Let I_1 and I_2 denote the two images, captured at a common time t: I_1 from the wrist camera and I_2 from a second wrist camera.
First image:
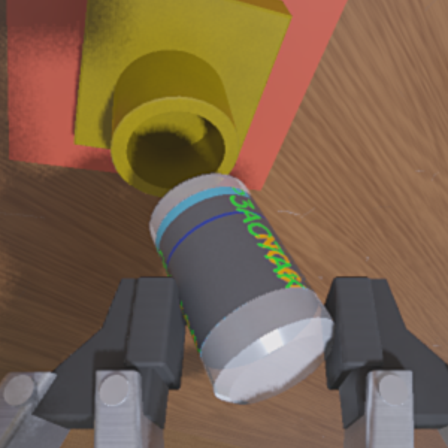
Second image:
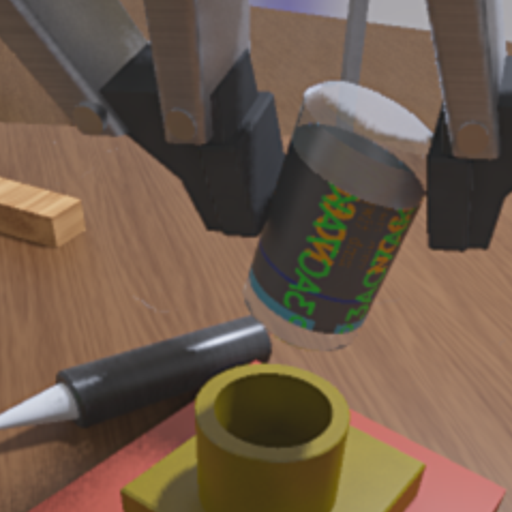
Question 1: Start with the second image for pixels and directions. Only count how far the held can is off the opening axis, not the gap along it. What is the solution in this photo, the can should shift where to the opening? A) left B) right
A
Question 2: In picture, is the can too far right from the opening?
Yes
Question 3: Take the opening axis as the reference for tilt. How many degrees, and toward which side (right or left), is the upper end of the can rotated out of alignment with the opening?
13° to the right
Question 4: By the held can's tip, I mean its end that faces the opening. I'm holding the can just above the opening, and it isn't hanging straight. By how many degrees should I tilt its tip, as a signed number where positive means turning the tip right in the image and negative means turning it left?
13°
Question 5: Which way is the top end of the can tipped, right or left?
It's tipped right.
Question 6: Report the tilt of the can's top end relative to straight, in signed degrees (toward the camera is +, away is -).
+5°
